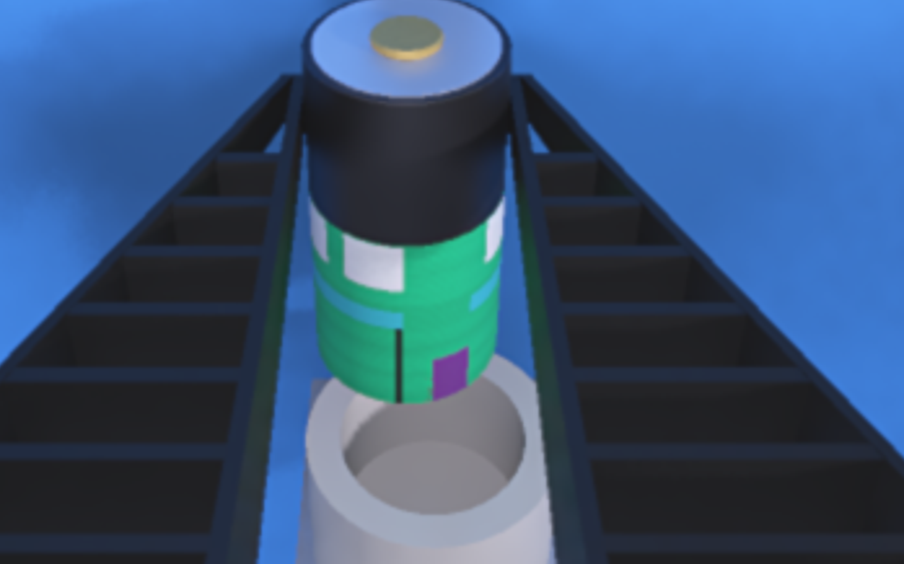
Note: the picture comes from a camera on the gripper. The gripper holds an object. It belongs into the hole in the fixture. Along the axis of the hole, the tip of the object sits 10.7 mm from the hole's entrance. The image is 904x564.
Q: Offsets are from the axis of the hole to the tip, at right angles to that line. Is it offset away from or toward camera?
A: Away
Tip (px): (406,334)
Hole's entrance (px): (432,433)
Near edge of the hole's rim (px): (432,515)
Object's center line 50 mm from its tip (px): (406,41)
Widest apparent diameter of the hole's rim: 185 px
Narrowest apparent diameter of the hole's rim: 151 px
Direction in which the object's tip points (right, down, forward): [0.00, 0.86, 0.51]
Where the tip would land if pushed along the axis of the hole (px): (406,386)
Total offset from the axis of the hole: 9 mm
